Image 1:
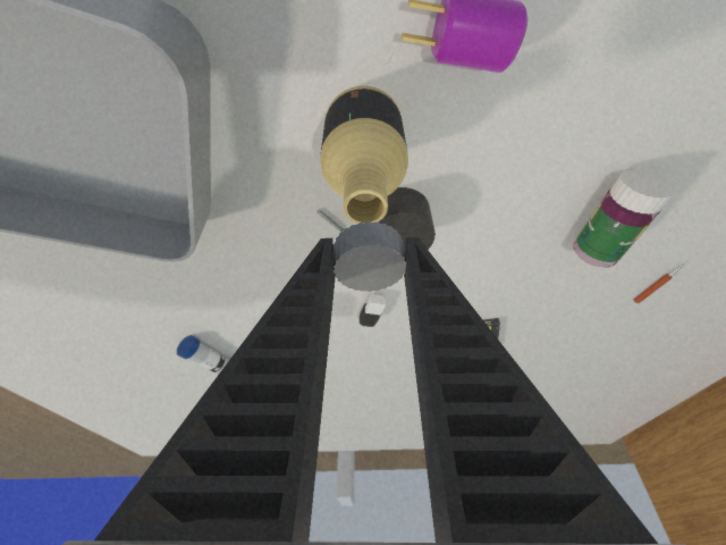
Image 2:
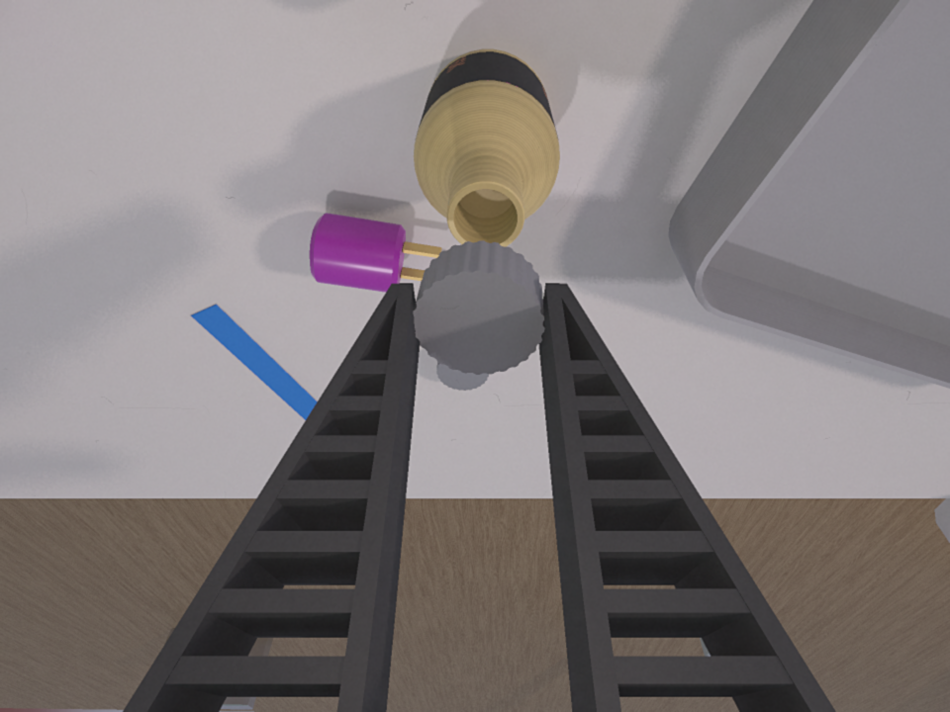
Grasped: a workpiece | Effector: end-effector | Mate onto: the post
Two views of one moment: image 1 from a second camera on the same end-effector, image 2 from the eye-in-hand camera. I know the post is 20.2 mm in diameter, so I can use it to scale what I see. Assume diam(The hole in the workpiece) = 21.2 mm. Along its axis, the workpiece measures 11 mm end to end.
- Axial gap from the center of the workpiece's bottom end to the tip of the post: 28.0 mm
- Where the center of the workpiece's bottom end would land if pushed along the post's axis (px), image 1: [367, 202]
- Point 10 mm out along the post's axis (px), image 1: [365, 223]
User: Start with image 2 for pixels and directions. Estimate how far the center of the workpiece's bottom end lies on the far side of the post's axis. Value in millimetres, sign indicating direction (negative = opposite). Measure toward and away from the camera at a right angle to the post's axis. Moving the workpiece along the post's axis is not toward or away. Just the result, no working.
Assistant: +3.5
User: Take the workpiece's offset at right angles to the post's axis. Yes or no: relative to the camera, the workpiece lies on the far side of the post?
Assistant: Yes
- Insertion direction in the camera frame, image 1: [-0.01, -0.76, 0.65]
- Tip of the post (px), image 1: [365, 208]
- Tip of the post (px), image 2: [485, 219]
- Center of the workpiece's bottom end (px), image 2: [481, 295]
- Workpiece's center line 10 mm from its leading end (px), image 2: [478, 322]
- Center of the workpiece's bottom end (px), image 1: [368, 247]
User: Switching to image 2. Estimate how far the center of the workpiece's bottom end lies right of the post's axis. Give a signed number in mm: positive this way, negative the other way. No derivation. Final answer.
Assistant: -0.7
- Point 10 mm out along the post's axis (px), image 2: [485, 239]
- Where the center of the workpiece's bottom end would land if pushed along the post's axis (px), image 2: [482, 231]
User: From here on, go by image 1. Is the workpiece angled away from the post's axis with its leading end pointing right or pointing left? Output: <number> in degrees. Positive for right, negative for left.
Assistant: -2.1
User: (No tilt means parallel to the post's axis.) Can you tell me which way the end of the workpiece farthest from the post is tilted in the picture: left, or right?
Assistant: Right
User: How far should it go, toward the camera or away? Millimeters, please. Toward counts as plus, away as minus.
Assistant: -3.5 mm
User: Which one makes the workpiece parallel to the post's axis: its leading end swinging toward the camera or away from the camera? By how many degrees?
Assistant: 1.7° away
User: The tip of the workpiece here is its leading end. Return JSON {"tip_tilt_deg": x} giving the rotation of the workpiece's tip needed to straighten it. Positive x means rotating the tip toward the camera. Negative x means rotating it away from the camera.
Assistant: {"tip_tilt_deg": -1.7}
